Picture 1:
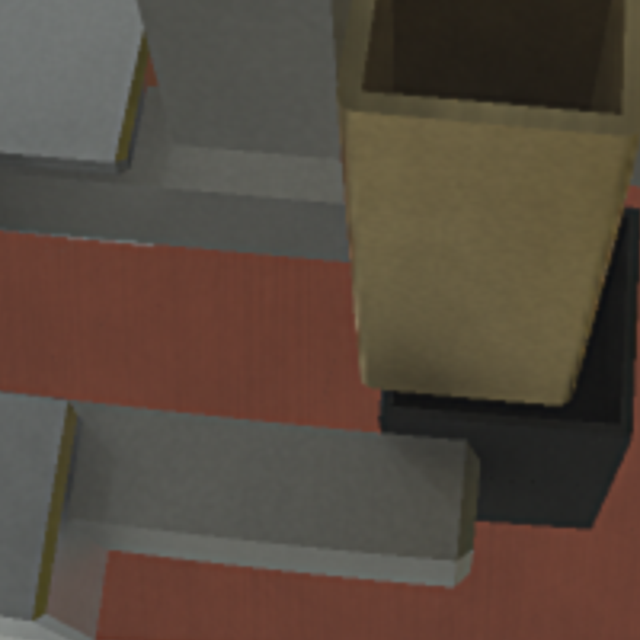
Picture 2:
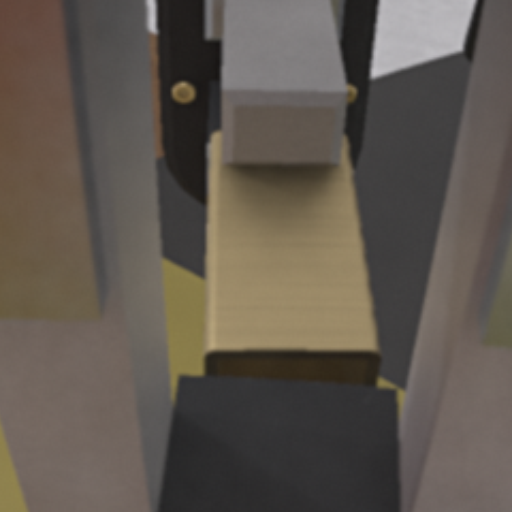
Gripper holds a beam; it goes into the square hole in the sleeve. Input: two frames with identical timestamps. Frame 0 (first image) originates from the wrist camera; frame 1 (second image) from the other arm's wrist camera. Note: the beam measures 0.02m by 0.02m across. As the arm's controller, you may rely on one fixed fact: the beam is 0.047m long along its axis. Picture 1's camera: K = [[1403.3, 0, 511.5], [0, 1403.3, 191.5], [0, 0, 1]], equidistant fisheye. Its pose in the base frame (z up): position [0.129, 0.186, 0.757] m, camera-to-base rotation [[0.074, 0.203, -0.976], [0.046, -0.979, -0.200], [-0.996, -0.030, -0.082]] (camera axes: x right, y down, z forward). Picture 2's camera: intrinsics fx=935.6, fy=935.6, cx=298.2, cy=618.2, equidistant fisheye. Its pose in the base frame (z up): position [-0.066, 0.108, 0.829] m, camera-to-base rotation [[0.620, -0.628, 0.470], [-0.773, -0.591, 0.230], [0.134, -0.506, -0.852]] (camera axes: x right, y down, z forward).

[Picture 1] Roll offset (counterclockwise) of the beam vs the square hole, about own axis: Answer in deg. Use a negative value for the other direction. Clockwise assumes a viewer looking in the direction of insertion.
0
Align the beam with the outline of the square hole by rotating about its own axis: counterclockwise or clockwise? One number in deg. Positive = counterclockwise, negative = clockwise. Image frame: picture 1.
0
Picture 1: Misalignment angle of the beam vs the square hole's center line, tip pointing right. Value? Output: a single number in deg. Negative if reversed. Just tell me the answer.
-1
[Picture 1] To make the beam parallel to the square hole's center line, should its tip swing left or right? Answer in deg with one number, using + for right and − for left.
1
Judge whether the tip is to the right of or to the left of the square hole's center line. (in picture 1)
Left
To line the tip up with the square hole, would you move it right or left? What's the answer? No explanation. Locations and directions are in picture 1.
Right
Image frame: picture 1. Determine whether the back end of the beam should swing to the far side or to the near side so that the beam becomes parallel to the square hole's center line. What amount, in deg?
Near side, 5 degrees
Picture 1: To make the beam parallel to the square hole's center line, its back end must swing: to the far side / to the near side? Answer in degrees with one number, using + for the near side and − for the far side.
5
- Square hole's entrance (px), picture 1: (514, 309)
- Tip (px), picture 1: (474, 300)
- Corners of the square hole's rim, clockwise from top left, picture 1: (414, 199), (629, 216), (620, 424), (392, 406)
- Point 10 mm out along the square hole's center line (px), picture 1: (518, 271)
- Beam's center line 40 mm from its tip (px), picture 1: (495, 57)
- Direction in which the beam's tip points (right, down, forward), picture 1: [-0.06, 0.50, 0.86]
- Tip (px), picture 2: (289, 408)
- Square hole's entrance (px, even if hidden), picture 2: (284, 445)
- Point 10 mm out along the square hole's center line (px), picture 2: (288, 384)
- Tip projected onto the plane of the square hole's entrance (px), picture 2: (288, 425)
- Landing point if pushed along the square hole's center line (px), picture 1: (473, 309)
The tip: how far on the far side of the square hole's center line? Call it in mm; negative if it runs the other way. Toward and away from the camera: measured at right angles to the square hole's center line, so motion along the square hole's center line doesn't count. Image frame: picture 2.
-4.0
